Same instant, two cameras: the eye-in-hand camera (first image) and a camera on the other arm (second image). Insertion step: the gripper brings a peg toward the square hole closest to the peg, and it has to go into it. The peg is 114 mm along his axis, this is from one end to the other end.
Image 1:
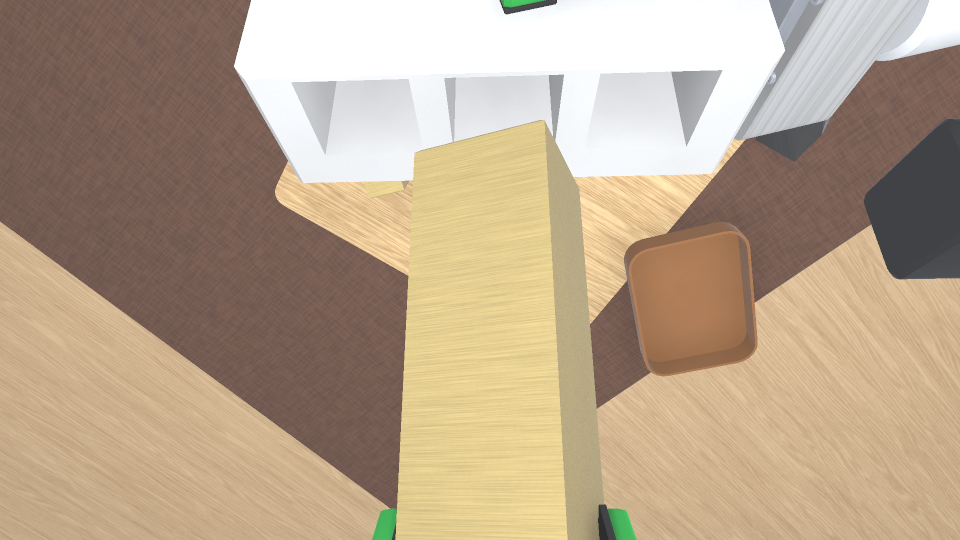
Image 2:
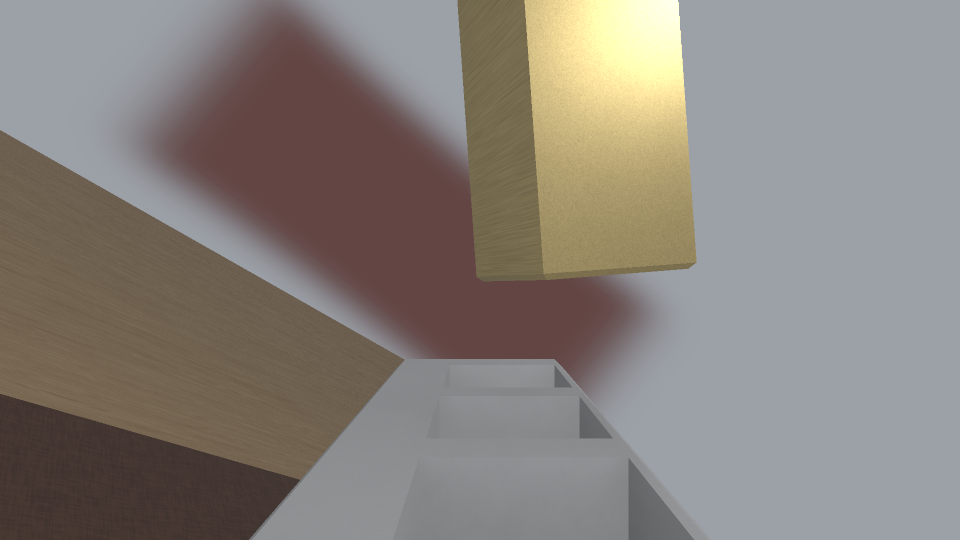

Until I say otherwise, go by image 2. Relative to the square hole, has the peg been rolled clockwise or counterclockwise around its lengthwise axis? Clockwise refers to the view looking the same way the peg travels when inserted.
counterclockwise
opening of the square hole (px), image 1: (503, 117)
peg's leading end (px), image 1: (501, 168)
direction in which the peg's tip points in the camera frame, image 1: [0.00, -0.93, 0.37]
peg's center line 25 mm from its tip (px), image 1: (503, 255)
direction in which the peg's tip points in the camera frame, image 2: [0.07, 1.00, 0.00]
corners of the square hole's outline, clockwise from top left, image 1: (444, 77), (564, 74), (554, 150), (453, 152)
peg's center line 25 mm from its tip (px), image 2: (569, 158)
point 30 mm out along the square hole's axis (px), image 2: (513, 271)
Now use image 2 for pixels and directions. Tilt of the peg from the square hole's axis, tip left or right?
right
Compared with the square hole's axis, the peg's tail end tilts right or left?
left
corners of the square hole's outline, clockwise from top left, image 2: (439, 396), (579, 396), (613, 438), (425, 438)
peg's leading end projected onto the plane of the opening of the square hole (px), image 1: (499, 84)
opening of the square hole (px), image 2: (513, 414)
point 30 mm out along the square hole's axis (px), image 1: (505, 199)
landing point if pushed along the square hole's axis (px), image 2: (577, 412)
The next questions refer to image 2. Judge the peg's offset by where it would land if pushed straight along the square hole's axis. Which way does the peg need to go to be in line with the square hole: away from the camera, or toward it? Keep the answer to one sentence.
It needs to go toward the camera.
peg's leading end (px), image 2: (577, 275)
